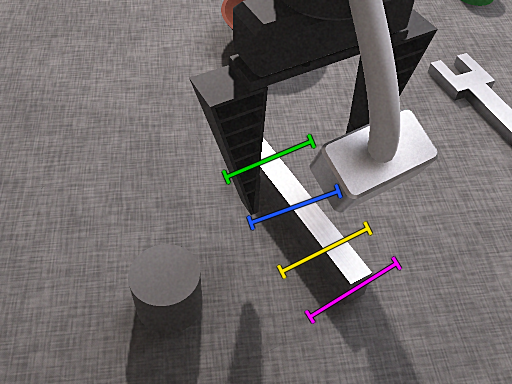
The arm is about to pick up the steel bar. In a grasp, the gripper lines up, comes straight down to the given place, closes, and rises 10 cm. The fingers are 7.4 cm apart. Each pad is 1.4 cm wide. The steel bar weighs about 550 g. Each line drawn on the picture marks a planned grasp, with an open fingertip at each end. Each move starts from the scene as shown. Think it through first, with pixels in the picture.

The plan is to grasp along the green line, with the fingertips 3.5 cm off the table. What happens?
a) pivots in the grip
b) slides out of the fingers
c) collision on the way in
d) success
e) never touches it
Open fingertips: [226, 177] and [311, 141]
Way in: clear.
Between the pads: nothing. They close 0.7 cm short of it.
Answer: e

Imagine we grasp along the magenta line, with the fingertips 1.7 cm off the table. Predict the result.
Open fingertips: [309, 316] and [396, 263]
Way in: clear.
The fingers overlap it by 1.1 cm from their tips.
Width at the pads: 1.7 cm
Once gripped, the pads press on it head-on.
Weight: about 550 g
Center of mass: [298, 212], 7.0 cm horizontally from the middle of where it's gripped
That's more twist than the pads can resist.
Answer: It swings in the fingers, since they grip too far from its center of mass.
